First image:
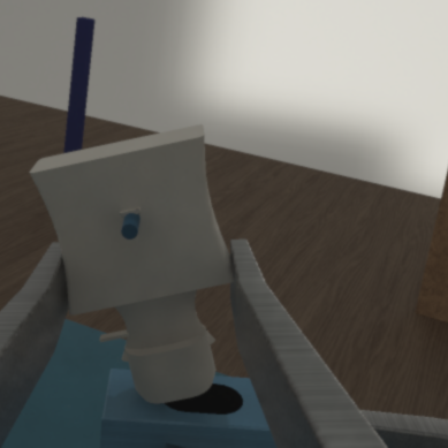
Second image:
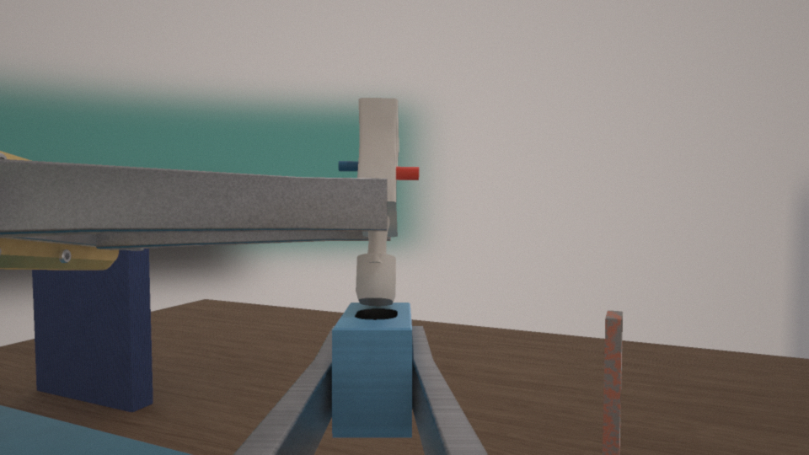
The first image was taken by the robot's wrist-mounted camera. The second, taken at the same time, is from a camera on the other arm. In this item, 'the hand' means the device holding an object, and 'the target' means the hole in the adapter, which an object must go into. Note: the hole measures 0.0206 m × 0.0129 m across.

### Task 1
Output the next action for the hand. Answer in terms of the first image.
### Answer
Swing the object's rear end 17° right, pivoting on its tip. Shift the object 6 mm right and 1 mm away from the camera. Then guide it straight in.
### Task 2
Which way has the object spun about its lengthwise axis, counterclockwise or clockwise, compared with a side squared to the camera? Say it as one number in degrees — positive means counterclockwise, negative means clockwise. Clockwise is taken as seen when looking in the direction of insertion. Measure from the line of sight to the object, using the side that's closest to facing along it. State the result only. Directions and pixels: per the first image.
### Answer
-8
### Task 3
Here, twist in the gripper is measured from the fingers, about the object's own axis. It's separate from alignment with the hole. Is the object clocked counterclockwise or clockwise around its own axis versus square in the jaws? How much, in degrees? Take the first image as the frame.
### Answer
0°
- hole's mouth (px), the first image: [201, 397]
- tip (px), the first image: [177, 387]
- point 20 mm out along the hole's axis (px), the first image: [209, 323]
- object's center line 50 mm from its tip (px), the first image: [130, 196]
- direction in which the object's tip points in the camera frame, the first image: [0.21, 0.95, 0.23]
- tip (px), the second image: [375, 302]
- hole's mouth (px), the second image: [376, 313]
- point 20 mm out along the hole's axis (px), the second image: [376, 248]
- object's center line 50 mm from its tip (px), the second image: [379, 157]
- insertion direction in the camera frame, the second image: [0.00, 1.00, 0.01]
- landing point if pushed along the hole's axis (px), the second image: [375, 310]
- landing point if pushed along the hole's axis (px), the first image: [176, 397]
